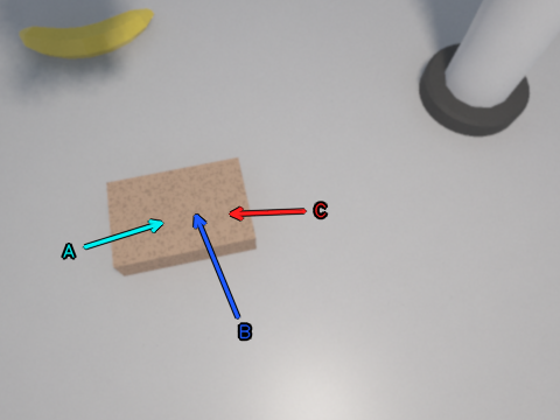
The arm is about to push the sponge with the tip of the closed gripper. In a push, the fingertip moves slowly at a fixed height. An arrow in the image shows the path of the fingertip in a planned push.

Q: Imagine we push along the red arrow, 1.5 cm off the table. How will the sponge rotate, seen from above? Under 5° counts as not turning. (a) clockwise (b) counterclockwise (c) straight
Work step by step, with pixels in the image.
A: The push goes from (303, 211) to (231, 213).
In the image, it goes mostly left.
The center of mass is at (181, 216).
The push's line passes through the center of mass.
Pushing left, through the center of mass, slides it with almost no turn.
Answer: c
